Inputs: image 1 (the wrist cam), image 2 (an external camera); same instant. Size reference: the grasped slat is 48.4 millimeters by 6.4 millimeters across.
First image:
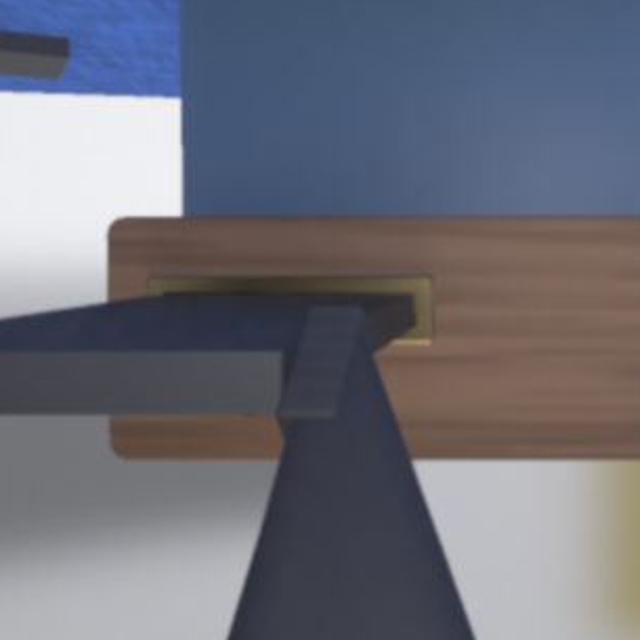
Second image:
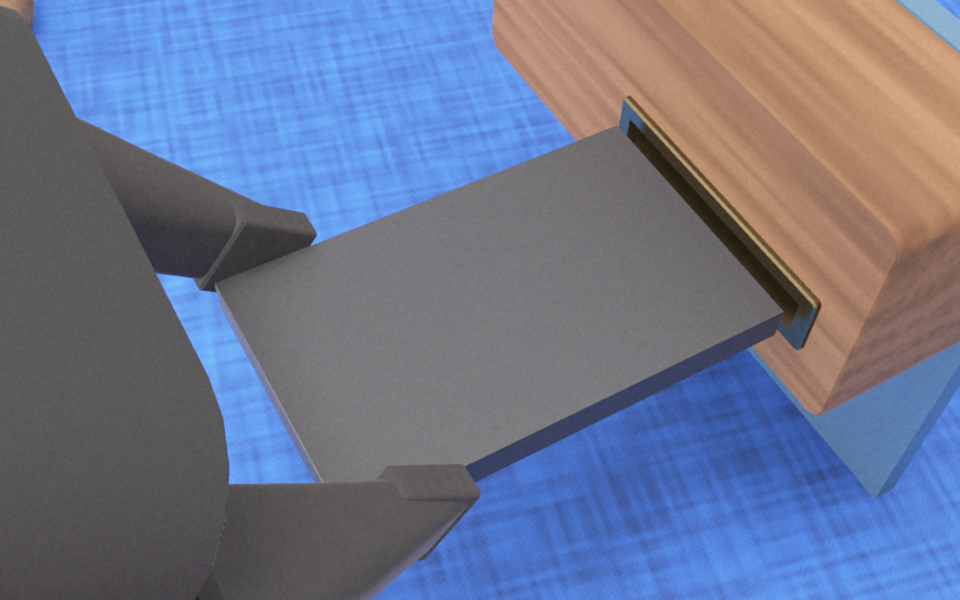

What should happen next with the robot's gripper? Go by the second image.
It's lined up and straight, so push it straight in.
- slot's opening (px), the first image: [289, 309]
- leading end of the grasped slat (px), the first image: [284, 311]
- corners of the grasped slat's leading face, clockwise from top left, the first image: [156, 294], [413, 294], [413, 328], [156, 328]
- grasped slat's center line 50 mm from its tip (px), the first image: [164, 345]
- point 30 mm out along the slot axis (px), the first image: [230, 327]
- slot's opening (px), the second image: [705, 218]
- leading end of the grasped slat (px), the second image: [692, 224]
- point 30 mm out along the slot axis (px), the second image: [560, 282]
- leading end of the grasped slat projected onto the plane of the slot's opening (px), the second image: [705, 218]
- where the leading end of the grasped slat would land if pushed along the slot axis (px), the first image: [289, 309]
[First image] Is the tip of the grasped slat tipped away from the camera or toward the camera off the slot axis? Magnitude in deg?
0 degrees
